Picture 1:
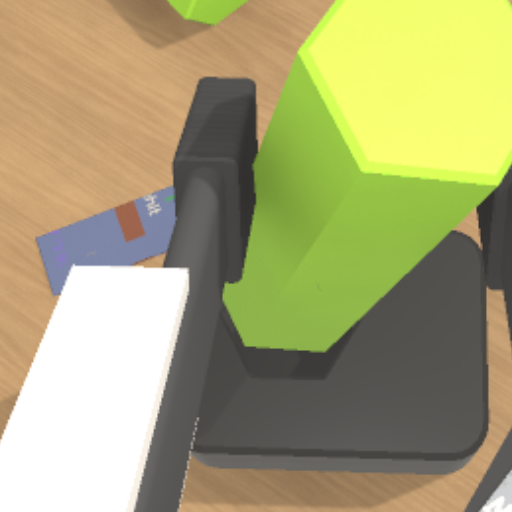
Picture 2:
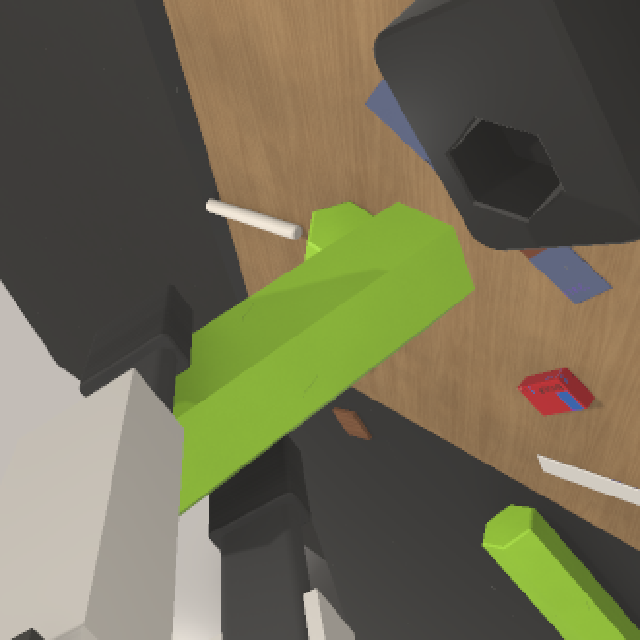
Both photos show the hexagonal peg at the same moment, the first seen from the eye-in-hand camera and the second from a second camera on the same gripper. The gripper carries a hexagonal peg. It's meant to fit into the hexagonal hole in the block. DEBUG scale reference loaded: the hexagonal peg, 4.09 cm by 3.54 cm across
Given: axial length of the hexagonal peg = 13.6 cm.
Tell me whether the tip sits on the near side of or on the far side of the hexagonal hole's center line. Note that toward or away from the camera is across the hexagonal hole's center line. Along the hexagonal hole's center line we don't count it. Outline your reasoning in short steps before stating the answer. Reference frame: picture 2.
Picture 2: tip at (422, 259), hexagonal hole at (502, 172)
Picture 1: tip at (288, 281), hexagonal hole at (290, 315)
Let g be the gap along the axis, d the offset away from picture 2's camera, and s the offset to the right in picture 2
s ≈ -0.3 mm
In picture 2 it looks 34.1 mm out along the axis: 0.75 g + 0.67 d = 34.1
In picture 1 it looks 8.6 mm out along the axis: 0.24 g + 0.93 d - 0.26 s = 8.6
Solving: g = 48.5 mm, d = -3.3 mm
Answer: near side

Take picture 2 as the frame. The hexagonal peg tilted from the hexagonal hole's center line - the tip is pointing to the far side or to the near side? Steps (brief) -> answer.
If it were straight, the hexagonal peg would be seen about 56° from end-on
It's seen about 49° from end-on
Its back end leans 56 - 49 = 7° to the near side, so its tip points to the far side
Answer: far side

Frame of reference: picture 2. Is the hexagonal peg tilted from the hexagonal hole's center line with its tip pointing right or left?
right

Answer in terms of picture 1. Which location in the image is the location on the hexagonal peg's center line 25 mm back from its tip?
(305, 256)

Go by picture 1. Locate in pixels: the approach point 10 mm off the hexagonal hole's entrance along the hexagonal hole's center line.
(289, 307)

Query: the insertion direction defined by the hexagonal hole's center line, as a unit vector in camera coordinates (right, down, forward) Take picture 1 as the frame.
[0.00, 0.43, 0.90]

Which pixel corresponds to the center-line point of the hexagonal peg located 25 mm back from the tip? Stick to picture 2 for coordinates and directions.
(368, 297)

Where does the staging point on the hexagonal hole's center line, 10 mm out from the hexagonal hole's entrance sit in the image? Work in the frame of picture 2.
(486, 190)

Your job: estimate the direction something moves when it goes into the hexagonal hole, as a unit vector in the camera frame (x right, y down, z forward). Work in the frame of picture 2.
[0.67, -0.68, 0.31]

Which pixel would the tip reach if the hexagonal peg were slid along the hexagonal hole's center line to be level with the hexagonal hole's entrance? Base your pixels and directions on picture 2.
(506, 165)

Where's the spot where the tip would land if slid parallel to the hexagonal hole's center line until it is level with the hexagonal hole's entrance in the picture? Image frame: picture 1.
(297, 325)

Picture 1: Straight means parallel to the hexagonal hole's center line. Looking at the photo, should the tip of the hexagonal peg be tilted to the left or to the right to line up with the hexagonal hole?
To the right.

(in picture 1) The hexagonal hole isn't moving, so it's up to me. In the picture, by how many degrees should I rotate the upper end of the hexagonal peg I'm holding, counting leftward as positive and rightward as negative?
12°
